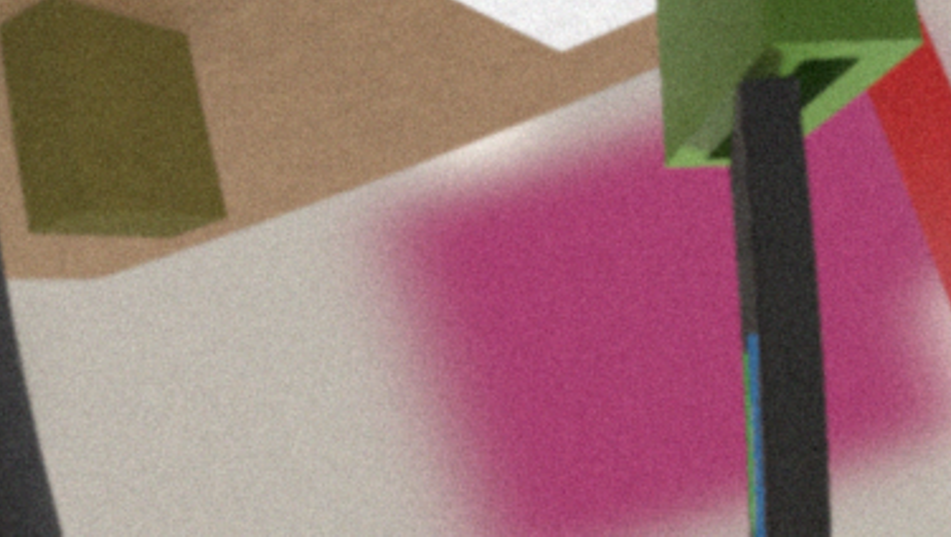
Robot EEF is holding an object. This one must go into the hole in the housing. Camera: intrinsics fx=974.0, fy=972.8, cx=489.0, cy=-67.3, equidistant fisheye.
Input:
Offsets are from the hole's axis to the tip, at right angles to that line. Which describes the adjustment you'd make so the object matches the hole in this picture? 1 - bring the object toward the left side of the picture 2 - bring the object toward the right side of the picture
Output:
2
